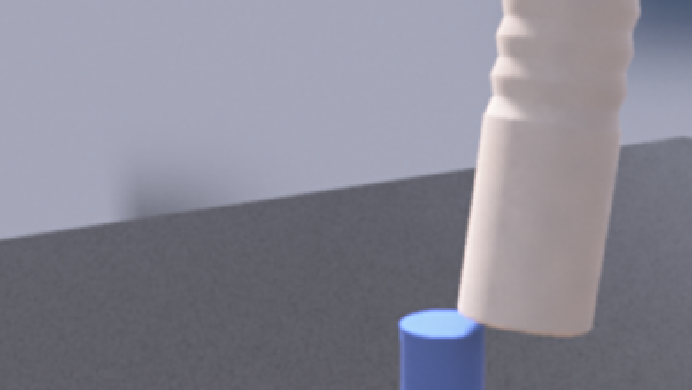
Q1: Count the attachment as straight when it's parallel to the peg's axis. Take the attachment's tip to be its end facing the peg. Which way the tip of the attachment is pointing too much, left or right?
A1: It points too much to the left.

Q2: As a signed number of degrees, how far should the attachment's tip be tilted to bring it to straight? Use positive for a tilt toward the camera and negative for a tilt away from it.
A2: -8.1°

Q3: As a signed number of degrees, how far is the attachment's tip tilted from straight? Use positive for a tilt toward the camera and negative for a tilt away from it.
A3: +8.1°

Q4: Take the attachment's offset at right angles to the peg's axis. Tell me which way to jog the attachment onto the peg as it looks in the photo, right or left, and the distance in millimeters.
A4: Left, 7.7 millimeters

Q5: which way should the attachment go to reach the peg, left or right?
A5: left

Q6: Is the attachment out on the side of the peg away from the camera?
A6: No

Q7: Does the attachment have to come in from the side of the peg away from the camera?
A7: No

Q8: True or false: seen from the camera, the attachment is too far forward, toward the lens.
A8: True
